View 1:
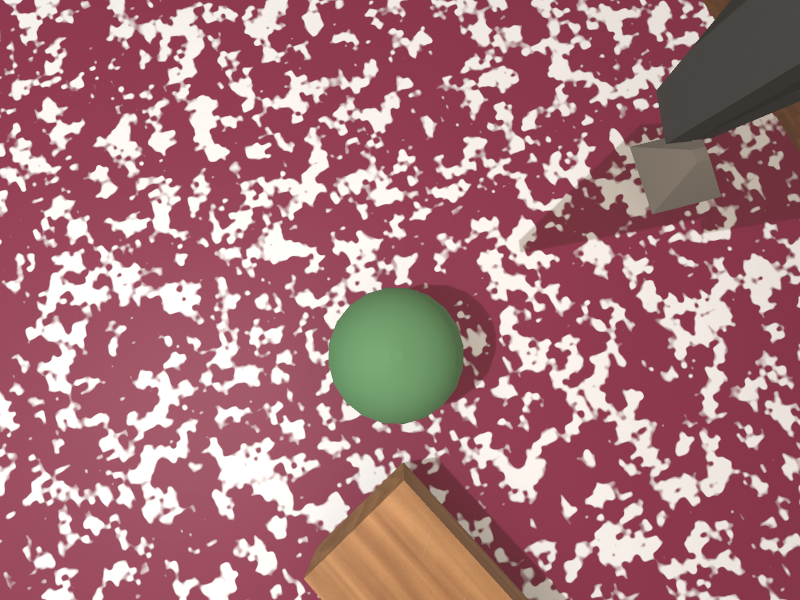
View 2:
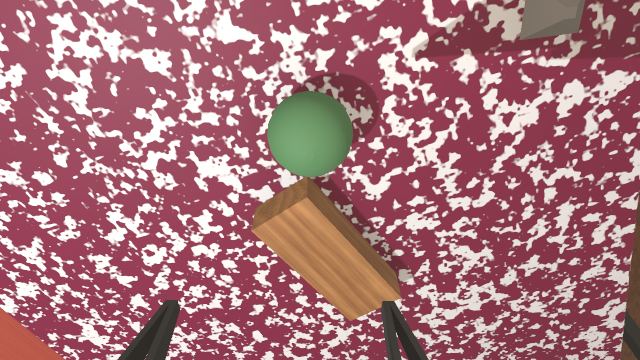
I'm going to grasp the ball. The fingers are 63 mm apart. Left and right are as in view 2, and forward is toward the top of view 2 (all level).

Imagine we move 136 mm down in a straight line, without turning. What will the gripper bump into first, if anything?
Nothing
